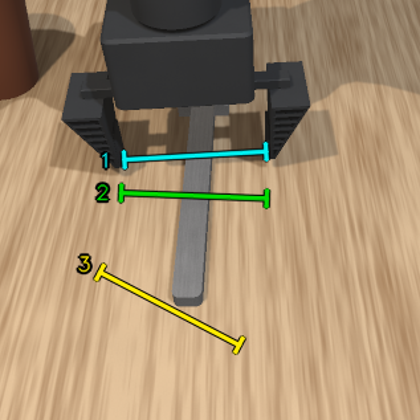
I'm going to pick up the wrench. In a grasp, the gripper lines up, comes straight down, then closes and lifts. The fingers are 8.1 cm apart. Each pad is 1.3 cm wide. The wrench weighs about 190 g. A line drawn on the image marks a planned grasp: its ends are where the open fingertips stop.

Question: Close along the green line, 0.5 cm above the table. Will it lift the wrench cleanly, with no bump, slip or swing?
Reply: Yes
